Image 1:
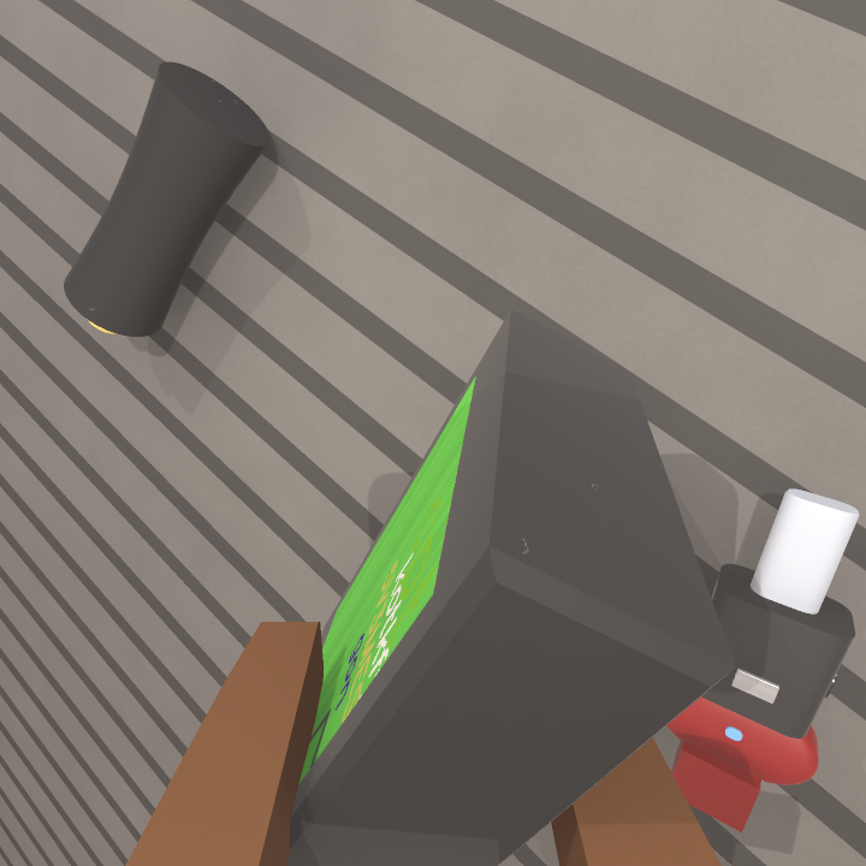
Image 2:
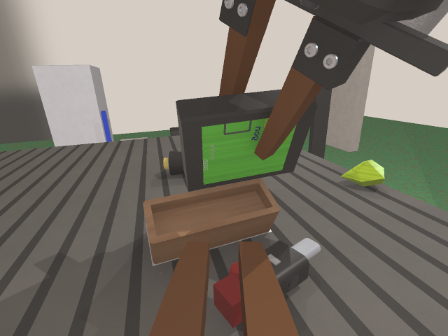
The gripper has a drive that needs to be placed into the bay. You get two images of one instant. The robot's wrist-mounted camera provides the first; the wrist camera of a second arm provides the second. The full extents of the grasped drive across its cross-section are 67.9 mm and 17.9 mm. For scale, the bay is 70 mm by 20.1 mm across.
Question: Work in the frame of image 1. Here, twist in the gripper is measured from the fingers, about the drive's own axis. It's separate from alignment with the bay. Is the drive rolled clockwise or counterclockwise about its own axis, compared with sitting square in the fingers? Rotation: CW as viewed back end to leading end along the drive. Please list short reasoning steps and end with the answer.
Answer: Across its leading end, its midline runs from (410, 493) to (495, 535)
Square in the fingers, that would run from (405, 510) to (502, 519)
So it's rolled about 26° clockwise
Answer: Clockwise
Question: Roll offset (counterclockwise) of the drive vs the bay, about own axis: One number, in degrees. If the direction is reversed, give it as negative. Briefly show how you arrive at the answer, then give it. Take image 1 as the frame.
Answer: Across its leading end, its midline runs from (410, 493) to (495, 535)
Matched to the bay, that would run from (408, 496) to (497, 533)
So it's rolled about 5° clockwise
Answer: -5
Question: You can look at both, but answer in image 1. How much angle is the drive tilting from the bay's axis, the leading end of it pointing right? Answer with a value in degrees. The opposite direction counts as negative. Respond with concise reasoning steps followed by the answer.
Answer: Leading end at (453, 514)
50 mm back along its center line: (391, 848)
If it were straight, that would be at (417, 822)
The difference has a component of 26.4 px left
At about 11.49 px/mm, that's 26.4 / 11.49 = 2.3 mm
Its back end leans asin(2.3 / 50) = 3° that way, so its leading end points right
Answer: 3
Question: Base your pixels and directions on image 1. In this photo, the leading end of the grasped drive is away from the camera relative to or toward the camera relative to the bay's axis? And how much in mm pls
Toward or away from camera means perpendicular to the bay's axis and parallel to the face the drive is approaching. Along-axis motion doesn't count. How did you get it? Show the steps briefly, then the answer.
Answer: Image 1: leading end at (453, 514), bay at (488, 612)
Image 2: leading end at (238, 172), bay at (214, 205)
Let g be the gap along the axis, d the offset away from image 1's camera, and s the offset to the right in image 1
s ≈ -6.9 mm
In image 1 it looks -14.6 mm out along the axis: 0.64 g + 0.77 d + 0.03 s = -14.6
In image 2 it looks 23.8 mm out along the axis: 0.6 g - 0.6 d - 0.53 s = 23.8
Solving: g = 8.1 mm, d = -25.4 mm
Answer: Toward, 25.4 mm
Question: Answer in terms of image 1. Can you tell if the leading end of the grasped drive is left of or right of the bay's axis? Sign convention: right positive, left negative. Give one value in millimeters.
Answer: -6.9
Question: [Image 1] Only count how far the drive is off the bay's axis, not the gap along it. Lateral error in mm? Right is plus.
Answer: -6.9 mm
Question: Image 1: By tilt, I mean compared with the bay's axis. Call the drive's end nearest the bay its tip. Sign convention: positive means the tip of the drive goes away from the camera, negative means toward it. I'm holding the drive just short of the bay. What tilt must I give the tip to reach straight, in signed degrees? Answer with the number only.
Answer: 5
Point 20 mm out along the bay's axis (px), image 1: (487, 696)
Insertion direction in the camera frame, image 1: [0.11, -0.40, 0.91]
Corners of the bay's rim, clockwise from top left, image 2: (150, 205), (258, 182), (273, 206), (156, 235)
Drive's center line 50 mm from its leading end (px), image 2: (247, 102)
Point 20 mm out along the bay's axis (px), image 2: (218, 183)
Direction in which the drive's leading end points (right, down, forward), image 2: [-0.04, 0.69, 0.72]
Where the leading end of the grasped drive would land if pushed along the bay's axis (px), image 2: (236, 180)
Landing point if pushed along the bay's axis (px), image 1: (456, 490)
